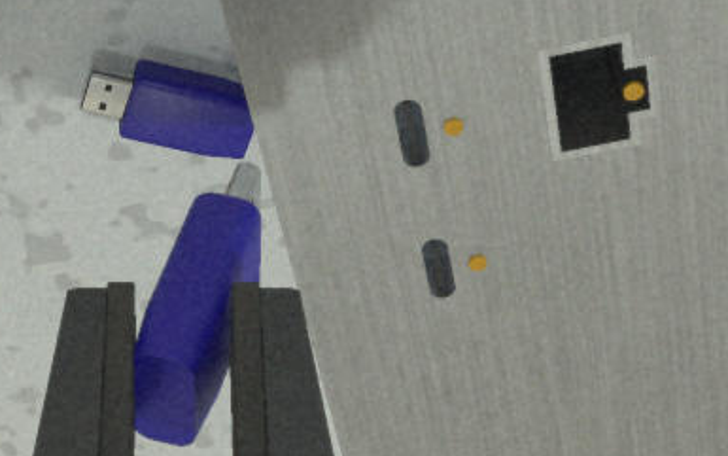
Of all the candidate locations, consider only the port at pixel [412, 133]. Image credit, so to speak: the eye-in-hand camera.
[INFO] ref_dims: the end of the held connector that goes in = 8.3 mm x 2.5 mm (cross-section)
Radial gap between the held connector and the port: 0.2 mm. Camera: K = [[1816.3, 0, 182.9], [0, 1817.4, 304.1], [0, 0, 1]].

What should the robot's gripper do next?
Swing the held connector's tail end 18° to the right and 3° nearer to the camera, pivoting on its tip. Twist it 14° anticlockwise, as seen from its tail end. Shift the held connector 0.0166 m to the right and 0.0048 m further from the camera. Then guide it straight in.

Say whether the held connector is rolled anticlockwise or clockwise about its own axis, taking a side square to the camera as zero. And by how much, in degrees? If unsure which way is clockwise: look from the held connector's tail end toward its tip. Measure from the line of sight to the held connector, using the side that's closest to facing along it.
anticlockwise, 15°
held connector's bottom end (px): (248, 192)
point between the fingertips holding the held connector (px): (183, 323)
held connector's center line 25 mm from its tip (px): (170, 382)
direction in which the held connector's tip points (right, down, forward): [0.29, -0.70, 0.65]
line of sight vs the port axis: 37°
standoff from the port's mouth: 0.0123 m
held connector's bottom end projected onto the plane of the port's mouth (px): (243, 116)
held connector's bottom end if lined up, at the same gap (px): (425, 209)
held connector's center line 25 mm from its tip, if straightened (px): (259, 373)
